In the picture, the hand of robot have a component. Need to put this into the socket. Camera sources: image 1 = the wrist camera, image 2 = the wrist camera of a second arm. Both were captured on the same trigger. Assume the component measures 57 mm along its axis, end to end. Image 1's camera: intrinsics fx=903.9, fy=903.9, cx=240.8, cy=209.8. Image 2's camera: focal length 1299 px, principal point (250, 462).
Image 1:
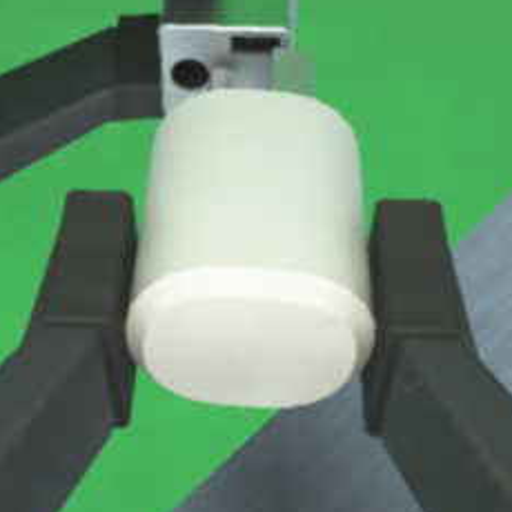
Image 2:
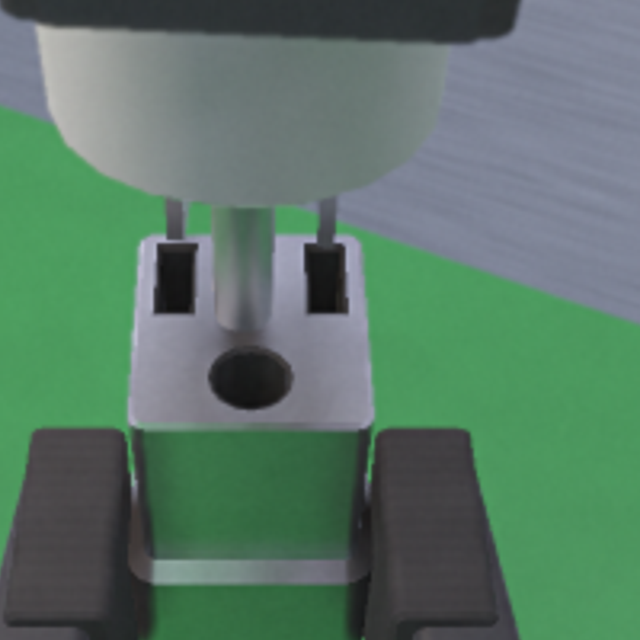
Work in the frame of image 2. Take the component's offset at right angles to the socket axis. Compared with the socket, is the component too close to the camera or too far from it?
Too far
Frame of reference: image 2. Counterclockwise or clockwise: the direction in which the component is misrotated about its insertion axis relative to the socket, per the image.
clockwise
